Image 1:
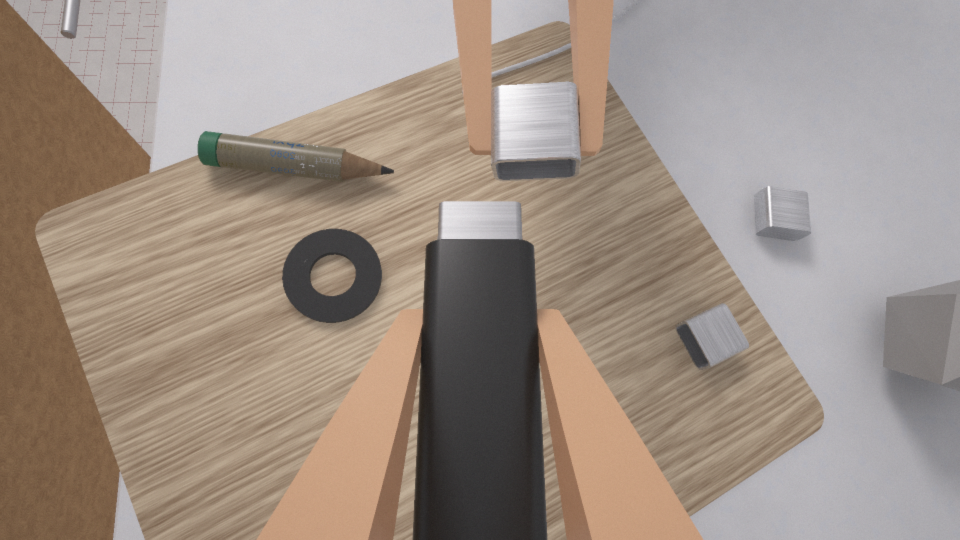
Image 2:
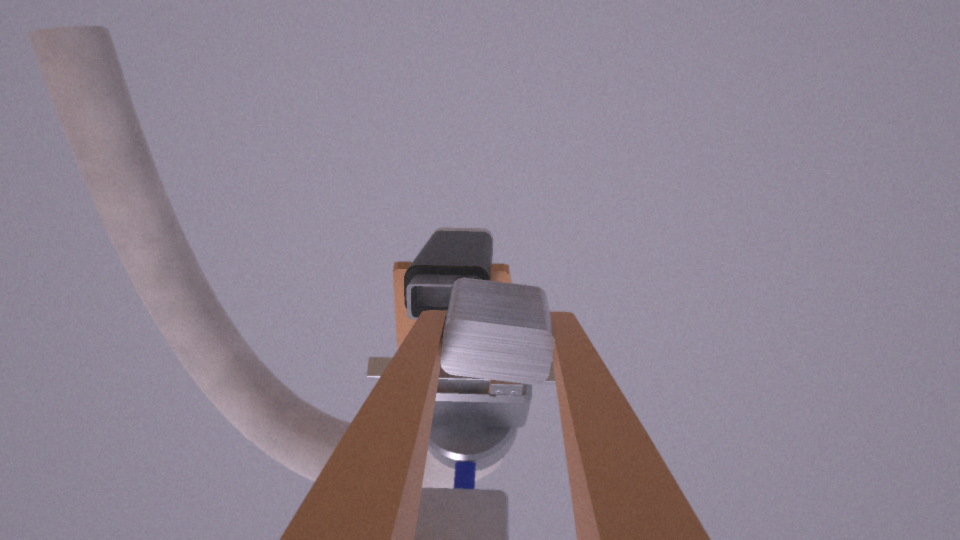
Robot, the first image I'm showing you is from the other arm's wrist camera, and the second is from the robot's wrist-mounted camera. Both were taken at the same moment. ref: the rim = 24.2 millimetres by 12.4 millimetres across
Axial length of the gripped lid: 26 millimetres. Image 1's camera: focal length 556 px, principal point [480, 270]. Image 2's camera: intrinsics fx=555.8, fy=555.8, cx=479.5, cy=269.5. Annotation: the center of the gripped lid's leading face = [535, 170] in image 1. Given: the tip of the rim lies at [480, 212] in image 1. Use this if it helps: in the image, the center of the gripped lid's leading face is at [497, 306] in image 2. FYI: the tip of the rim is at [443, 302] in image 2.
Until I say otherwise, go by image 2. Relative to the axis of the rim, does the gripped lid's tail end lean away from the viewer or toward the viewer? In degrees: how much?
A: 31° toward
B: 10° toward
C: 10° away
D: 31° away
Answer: C

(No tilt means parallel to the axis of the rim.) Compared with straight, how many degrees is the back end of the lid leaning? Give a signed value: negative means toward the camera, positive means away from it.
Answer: +10°

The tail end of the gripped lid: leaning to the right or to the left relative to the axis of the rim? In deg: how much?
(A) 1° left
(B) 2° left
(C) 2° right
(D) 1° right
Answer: C

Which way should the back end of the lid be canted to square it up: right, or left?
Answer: It should be canted left.

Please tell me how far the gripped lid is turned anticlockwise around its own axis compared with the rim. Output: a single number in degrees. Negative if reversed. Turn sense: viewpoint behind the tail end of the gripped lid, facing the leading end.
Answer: -6

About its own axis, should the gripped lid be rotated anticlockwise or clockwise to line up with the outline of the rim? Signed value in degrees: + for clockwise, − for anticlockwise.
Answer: -6

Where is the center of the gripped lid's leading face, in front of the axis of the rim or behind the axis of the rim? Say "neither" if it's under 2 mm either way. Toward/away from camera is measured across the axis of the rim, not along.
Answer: In front

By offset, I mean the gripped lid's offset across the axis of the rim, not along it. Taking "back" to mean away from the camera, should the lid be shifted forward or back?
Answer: back

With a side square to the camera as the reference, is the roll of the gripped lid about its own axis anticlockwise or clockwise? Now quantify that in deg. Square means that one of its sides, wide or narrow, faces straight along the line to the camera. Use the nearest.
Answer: Clockwise, 7°

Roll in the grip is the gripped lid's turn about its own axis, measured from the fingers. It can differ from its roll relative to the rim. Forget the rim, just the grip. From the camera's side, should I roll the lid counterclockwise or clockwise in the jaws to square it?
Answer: counterclockwise

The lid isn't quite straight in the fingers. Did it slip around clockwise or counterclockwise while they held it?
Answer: It slipped around clockwise, 7 degrees.
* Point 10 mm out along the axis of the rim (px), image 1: [480, 184]
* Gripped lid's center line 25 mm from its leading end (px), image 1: [534, 100]
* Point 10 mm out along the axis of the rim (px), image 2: [439, 311]
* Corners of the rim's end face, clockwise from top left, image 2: [406, 283], [479, 285], [479, 321], [407, 319]
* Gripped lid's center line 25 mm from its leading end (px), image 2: [497, 350]
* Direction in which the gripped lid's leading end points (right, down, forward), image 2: [0.03, -0.39, 0.92]
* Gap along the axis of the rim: 18.5 mm
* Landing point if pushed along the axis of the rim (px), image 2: [497, 290]
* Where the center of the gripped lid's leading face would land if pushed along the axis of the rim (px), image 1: [538, 220]

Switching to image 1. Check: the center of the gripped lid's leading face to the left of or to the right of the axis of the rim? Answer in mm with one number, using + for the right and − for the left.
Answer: +17.7

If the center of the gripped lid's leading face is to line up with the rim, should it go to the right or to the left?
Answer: Left

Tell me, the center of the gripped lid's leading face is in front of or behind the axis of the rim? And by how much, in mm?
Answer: Behind, 5.7 mm
